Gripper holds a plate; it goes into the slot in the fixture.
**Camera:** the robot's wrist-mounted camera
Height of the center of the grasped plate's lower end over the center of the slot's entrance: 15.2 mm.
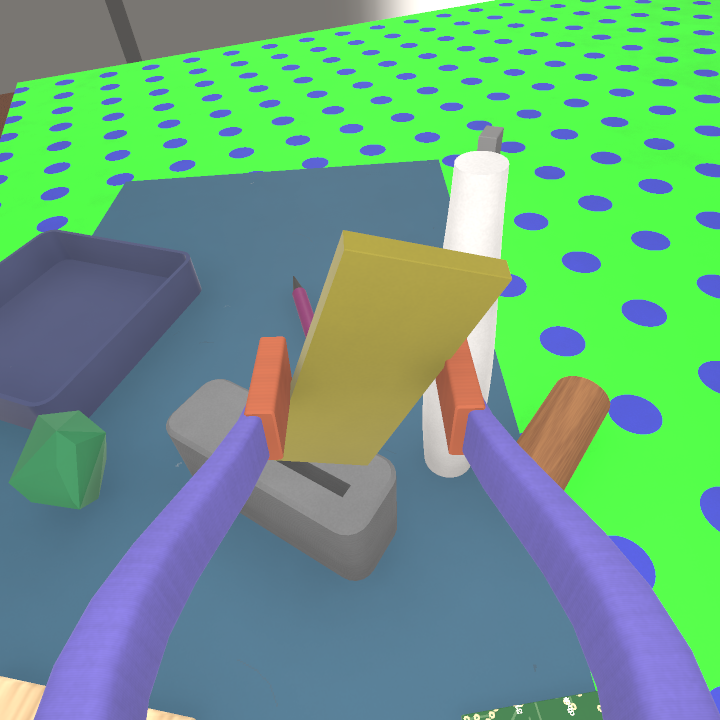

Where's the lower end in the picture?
[319, 455]
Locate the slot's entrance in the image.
[307, 470]
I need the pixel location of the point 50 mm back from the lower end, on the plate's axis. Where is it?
[360, 381]
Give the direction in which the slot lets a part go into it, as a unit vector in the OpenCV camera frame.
[0.06, 0.69, 0.72]
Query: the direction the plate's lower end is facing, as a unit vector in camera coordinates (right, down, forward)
[-0.28, 0.54, 0.79]
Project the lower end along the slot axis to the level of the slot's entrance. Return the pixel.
[324, 479]
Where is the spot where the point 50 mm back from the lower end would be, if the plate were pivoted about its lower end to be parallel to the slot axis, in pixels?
[297, 353]
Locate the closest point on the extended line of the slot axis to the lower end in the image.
[301, 446]
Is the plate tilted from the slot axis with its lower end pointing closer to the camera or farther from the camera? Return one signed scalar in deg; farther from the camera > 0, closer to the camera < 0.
+14.5
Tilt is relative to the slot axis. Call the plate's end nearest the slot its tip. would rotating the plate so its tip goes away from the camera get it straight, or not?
no
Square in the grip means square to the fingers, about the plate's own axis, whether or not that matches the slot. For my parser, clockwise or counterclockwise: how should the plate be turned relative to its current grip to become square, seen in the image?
clockwise
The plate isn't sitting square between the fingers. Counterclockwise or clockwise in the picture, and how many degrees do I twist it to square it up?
Clockwise, 2.3°
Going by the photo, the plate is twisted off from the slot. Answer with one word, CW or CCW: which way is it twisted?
CCW
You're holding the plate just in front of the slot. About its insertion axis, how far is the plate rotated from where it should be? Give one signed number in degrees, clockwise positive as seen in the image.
-36.6°
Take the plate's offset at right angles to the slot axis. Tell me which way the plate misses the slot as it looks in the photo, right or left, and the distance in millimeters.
Right, 5.1 millimeters
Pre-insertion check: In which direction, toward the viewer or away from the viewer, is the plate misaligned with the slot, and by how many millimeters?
Toward the viewer, 5.5 mm
